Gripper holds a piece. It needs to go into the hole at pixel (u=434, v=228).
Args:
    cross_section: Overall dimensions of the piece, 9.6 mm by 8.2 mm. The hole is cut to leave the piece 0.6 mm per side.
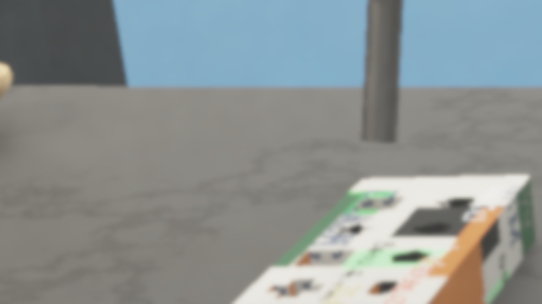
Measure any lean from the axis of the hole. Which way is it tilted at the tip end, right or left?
left

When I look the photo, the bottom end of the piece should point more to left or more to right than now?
right

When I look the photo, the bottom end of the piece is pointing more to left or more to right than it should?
left

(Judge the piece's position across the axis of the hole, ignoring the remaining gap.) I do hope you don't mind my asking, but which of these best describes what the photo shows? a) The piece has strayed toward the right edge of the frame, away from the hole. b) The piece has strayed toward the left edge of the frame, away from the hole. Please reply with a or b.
b

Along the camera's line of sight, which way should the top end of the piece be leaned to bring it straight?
Toward the camera

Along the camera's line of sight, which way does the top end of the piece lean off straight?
Away from the camera
